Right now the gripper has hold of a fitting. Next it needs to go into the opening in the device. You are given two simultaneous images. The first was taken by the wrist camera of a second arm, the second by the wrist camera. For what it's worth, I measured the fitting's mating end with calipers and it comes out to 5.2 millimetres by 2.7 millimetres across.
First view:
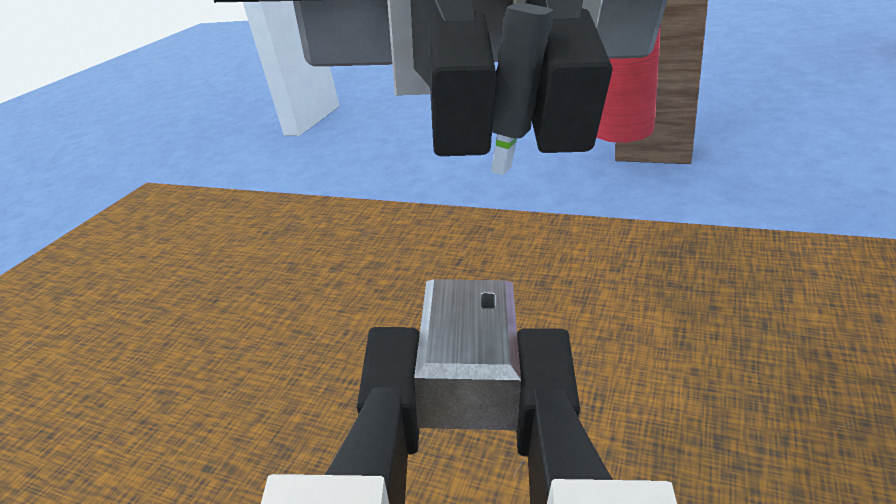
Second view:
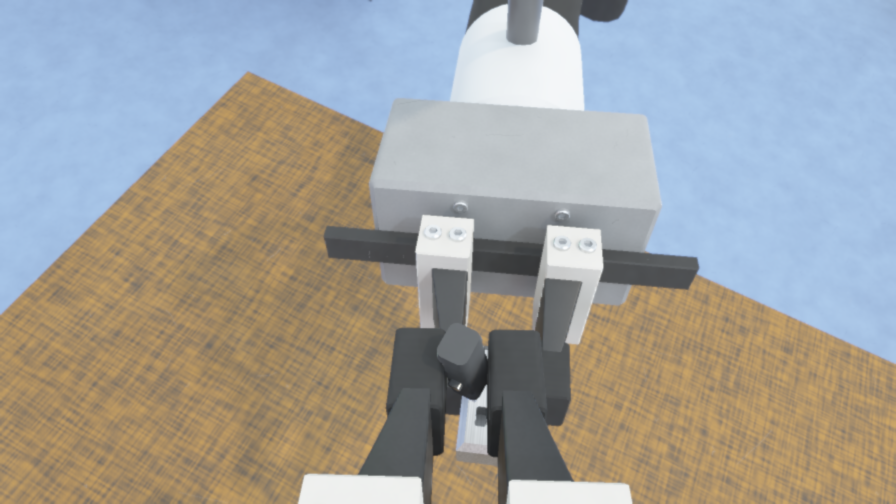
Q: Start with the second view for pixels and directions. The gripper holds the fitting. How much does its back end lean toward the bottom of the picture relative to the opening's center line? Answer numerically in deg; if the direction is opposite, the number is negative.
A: -1

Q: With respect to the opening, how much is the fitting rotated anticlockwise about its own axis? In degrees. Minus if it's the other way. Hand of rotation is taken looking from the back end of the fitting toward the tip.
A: -22

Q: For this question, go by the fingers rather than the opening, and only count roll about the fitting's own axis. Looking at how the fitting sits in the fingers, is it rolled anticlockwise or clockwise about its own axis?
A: Clockwise

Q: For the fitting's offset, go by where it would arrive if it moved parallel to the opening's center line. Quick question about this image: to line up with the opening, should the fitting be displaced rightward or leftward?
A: It should be displaced rightward.

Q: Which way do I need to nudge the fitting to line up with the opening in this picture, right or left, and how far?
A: Right, 2.1 mm

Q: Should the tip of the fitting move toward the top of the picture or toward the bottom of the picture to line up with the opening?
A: Up

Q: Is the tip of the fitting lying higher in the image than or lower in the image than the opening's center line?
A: Lower

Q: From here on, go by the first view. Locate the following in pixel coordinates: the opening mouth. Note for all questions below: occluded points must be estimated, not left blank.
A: [488, 300]

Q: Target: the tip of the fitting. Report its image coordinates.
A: [501, 169]

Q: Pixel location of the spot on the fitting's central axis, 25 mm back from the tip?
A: [525, 34]

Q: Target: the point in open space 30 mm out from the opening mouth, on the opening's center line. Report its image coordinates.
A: [491, 174]

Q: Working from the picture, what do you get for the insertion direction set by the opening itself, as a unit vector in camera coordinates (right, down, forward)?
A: [0.01, 0.84, 0.55]

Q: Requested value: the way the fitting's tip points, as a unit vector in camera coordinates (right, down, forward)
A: [-0.12, 0.83, 0.54]

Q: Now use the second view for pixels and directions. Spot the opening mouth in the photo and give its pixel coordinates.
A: [481, 416]

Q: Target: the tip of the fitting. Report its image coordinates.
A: [475, 390]

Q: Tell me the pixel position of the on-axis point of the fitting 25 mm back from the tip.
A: [461, 351]

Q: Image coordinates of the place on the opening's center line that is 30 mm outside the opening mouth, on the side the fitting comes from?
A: [484, 382]

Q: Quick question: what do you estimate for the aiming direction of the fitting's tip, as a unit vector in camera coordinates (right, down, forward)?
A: [0.15, 0.51, 0.85]

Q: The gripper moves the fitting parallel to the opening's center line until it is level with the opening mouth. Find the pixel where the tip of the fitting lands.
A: [473, 423]

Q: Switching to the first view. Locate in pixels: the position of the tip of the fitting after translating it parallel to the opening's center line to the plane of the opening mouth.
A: [496, 294]
